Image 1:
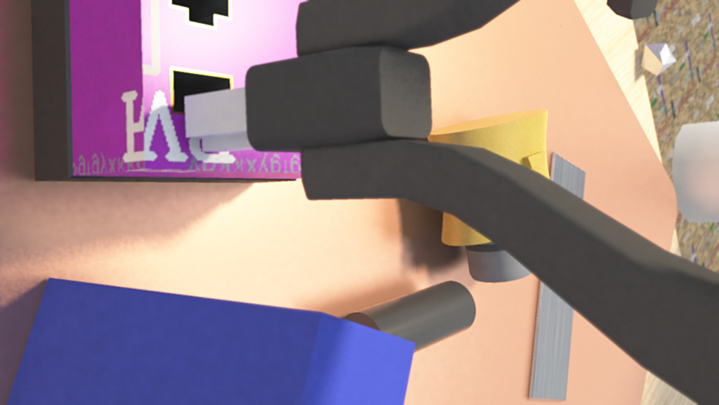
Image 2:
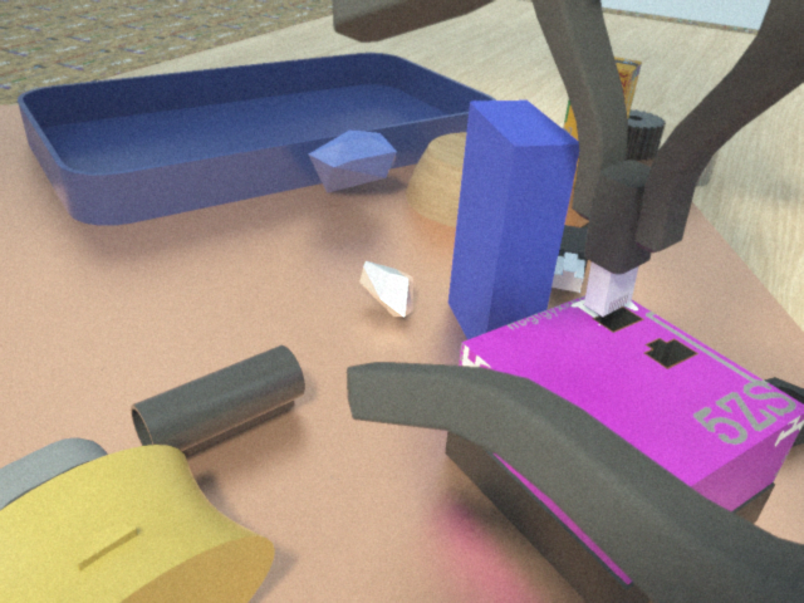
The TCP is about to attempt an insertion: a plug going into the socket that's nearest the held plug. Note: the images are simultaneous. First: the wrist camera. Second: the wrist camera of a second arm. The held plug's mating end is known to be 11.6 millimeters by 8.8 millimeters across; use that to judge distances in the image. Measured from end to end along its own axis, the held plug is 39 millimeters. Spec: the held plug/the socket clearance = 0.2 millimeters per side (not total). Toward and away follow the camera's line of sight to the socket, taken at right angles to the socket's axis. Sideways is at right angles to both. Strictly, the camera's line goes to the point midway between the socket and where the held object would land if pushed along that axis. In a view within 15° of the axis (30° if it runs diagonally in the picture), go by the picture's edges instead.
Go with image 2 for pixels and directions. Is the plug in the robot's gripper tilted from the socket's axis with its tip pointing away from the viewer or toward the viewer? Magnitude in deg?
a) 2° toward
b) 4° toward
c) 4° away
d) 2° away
c
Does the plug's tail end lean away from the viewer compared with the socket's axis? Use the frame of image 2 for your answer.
No
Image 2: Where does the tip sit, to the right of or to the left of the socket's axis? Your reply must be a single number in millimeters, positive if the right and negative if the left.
-3.7
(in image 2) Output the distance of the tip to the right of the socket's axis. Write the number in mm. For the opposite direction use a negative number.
-3.7
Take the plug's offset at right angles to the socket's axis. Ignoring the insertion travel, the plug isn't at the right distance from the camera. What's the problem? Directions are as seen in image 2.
It's too far from the camera.
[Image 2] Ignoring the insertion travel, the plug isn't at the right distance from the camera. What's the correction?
Bring it closer to the camera.
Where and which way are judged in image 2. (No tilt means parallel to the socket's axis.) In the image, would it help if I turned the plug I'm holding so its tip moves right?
No
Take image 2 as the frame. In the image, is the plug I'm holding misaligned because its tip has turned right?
Yes
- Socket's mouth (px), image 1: (202, 94)
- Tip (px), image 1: (211, 119)
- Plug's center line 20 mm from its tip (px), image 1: (300, 107)
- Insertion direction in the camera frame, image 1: [-0.74, 0.02, 0.67]
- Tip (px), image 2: (607, 303)
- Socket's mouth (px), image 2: (618, 319)
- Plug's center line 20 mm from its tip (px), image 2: (619, 241)
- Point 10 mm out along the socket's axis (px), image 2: (626, 288)
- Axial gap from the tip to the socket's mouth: 2.4 mm
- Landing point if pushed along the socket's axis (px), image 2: (605, 311)
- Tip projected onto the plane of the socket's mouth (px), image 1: (203, 120)
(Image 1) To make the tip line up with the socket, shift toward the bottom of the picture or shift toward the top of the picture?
Up
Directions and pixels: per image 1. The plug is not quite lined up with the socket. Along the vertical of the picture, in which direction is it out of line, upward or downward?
Downward
